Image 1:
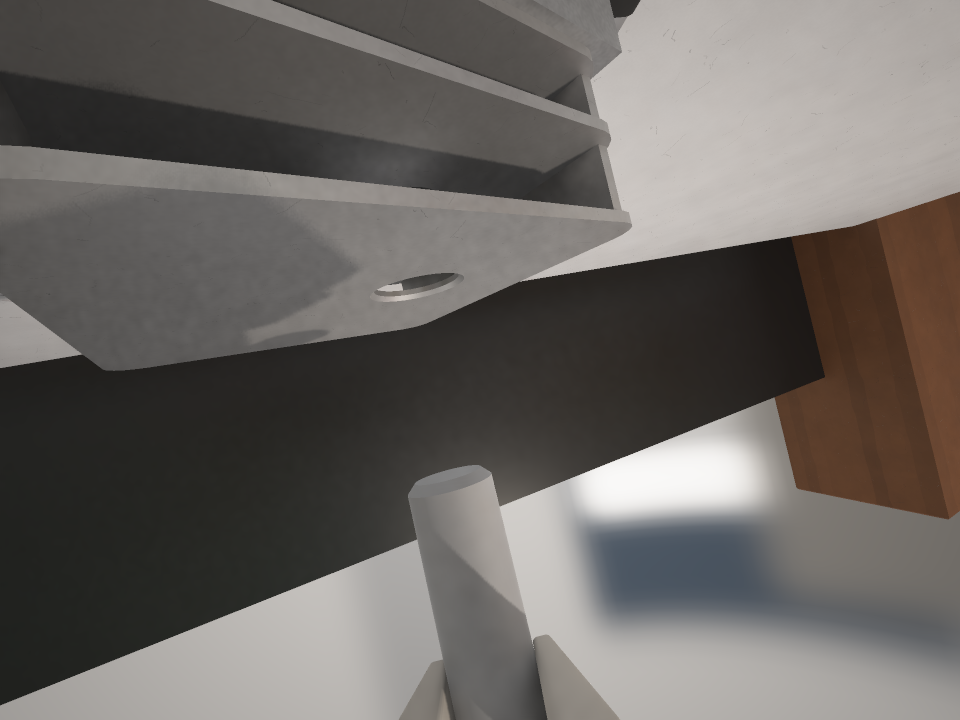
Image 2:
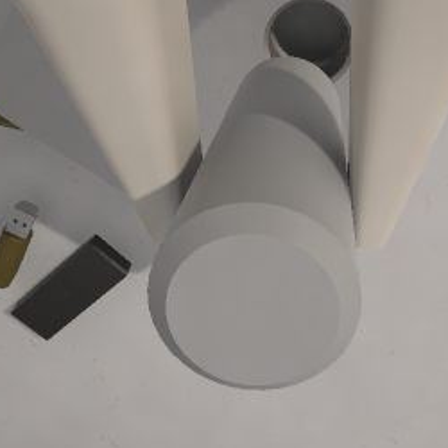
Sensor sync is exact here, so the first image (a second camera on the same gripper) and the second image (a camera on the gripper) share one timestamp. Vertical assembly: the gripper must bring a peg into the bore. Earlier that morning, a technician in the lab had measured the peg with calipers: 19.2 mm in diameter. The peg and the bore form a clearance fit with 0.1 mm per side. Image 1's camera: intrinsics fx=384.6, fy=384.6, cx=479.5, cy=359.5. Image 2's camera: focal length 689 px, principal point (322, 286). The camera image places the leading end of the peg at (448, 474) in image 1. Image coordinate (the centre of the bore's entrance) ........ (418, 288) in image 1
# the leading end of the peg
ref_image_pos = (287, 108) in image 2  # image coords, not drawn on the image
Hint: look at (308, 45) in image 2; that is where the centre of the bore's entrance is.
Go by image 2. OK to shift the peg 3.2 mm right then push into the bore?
Not yet. Swing the peg's back end 7° to the far side, pivoting on its leading end. Then make that move, and slide it straight in.
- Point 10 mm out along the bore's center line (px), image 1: (428, 331)
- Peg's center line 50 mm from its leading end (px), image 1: (502, 712)
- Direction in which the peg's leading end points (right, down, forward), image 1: [-0.24, -0.96, 0.12]
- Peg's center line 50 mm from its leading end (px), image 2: (271, 206)
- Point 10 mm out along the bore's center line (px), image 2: (308, 57)
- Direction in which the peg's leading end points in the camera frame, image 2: [-0.01, -0.46, 0.89]
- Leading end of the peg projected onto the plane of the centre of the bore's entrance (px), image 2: (295, 45)
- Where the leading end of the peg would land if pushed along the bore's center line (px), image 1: (404, 291)
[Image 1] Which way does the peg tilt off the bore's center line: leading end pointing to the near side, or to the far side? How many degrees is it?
Far side, 7°
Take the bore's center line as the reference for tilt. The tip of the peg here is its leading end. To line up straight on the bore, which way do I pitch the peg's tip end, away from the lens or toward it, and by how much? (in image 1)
Toward the lens, 7°
